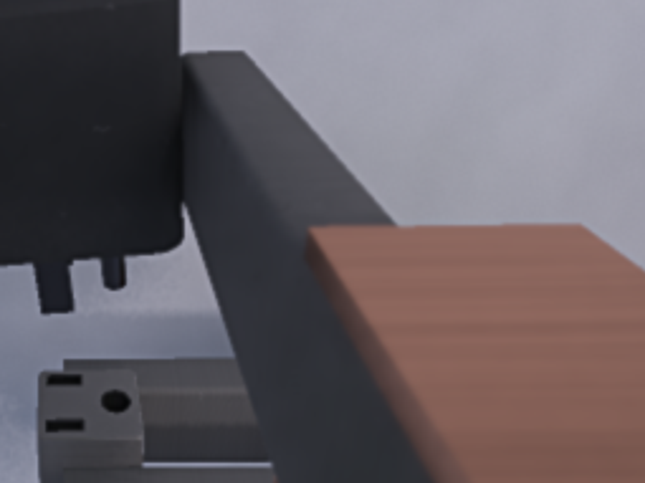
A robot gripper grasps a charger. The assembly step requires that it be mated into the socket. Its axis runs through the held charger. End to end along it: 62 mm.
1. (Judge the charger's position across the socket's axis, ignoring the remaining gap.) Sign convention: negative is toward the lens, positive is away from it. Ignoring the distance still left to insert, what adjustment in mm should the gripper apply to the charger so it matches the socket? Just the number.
2.1

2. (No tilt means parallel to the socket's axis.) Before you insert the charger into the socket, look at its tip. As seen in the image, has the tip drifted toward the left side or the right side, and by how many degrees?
The right side, 4 degrees

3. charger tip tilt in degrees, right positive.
4

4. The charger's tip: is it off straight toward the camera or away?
Away, by 8°.

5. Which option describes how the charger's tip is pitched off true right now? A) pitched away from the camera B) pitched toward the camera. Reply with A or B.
A

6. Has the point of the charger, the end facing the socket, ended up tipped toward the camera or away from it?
Away from it
